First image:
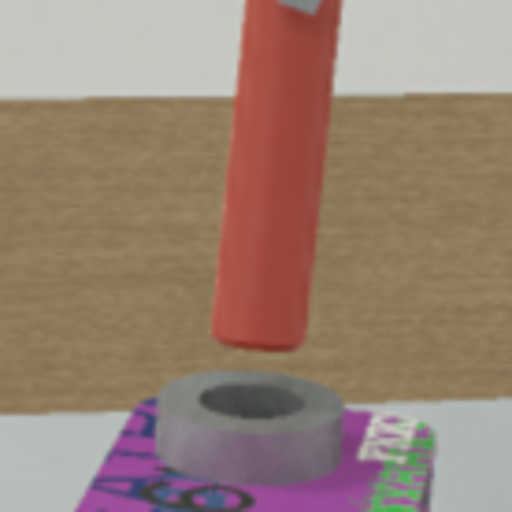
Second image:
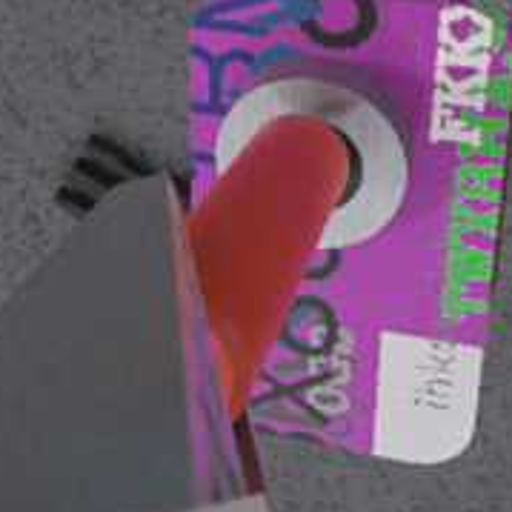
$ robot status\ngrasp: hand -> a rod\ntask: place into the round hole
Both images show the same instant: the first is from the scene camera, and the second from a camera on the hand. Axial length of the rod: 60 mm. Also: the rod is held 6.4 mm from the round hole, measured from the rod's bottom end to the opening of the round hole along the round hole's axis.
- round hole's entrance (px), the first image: (251, 401)
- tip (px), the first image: (257, 346)
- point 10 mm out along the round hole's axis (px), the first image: (255, 331)
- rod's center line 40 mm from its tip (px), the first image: (288, 50)
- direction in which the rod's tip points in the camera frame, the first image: [-0.09, 0.97, 0.24]
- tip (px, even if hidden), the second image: (298, 160)
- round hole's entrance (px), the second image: (309, 166)
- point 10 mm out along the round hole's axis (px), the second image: (293, 204)
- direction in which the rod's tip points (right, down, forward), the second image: [0.27, -0.20, 0.94]
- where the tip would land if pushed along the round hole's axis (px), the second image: (308, 137)
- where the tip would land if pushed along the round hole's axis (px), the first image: (254, 390)
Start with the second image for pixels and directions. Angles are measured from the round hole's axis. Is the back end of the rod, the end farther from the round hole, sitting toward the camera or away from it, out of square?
Toward the camera
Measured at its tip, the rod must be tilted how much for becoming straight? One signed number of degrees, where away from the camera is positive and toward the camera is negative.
-12.3°
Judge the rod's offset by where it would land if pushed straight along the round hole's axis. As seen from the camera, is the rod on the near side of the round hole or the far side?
near
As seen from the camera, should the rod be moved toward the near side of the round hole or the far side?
far
